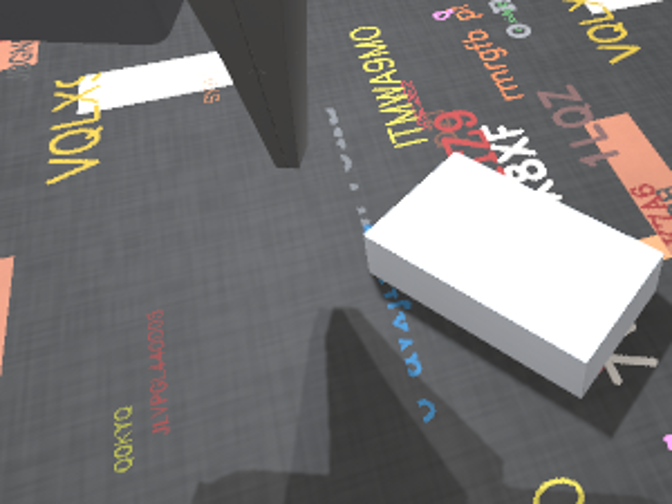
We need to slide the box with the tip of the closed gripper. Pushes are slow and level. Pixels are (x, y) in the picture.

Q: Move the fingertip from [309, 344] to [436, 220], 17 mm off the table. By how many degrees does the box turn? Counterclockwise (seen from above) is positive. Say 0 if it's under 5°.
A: -27
